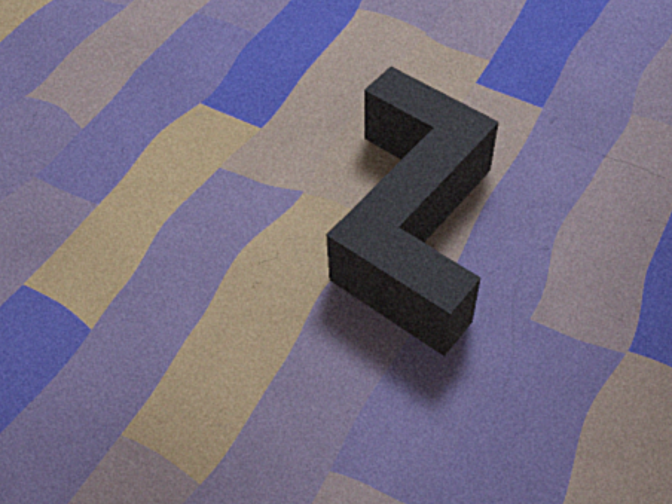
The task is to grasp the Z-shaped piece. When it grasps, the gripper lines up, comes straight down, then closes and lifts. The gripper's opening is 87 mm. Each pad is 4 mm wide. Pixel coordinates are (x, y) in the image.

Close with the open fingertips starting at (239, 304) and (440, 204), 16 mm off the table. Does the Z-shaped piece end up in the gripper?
No
